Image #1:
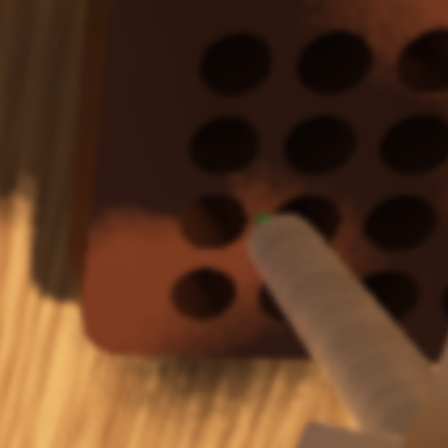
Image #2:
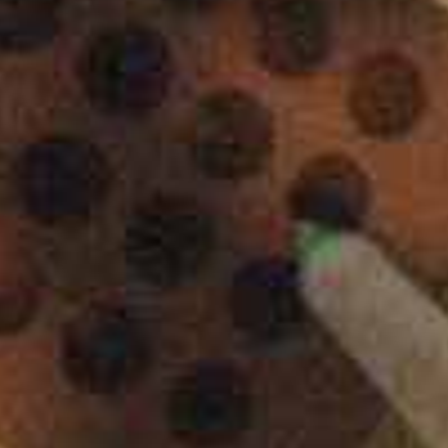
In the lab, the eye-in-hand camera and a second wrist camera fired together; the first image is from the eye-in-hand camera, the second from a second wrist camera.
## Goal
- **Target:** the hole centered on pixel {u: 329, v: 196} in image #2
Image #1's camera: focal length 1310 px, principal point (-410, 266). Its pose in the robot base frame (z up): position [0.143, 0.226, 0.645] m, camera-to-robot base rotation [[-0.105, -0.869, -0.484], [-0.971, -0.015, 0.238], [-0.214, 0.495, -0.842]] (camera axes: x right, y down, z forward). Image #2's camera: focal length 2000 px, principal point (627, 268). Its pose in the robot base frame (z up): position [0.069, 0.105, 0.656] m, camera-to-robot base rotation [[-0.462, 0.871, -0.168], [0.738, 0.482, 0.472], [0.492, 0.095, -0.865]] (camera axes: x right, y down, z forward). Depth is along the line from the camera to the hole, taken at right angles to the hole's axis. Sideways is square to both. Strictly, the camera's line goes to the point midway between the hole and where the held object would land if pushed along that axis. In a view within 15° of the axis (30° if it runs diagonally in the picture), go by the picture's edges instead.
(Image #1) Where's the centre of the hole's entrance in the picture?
(213, 222)
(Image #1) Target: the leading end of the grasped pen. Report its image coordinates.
(260, 215)
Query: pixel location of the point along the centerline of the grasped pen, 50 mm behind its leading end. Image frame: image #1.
(340, 323)
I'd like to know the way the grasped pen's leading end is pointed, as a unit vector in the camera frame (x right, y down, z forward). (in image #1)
[0.29, -0.28, 0.92]
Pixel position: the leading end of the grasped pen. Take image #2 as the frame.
(298, 225)
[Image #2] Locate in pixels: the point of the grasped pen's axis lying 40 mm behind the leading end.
(424, 364)
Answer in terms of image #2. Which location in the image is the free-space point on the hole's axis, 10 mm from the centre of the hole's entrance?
(363, 202)
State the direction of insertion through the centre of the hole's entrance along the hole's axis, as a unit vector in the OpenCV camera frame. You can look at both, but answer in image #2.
[-0.49, -0.09, 0.87]
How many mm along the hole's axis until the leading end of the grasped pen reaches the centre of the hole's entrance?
8.1 mm
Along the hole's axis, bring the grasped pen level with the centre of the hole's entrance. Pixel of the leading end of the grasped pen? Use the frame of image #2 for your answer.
(272, 219)
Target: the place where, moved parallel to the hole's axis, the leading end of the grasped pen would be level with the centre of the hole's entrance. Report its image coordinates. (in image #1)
(248, 191)
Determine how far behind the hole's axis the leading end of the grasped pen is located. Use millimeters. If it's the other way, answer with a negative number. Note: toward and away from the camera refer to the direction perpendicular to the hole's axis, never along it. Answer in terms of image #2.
-5.9
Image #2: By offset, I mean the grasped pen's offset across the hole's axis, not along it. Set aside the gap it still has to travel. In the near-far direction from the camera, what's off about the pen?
It's too near the camera.
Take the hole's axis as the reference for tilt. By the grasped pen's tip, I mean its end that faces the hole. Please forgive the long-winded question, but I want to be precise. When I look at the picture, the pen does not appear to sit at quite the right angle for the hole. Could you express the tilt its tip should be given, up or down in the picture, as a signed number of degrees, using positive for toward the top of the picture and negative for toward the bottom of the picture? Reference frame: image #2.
-14°
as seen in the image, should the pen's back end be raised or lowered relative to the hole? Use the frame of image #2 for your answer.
it should be raised.
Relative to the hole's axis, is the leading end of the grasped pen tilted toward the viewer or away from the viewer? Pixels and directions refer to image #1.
away
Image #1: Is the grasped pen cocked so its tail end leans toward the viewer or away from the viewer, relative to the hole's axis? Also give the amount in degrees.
toward, 14 degrees
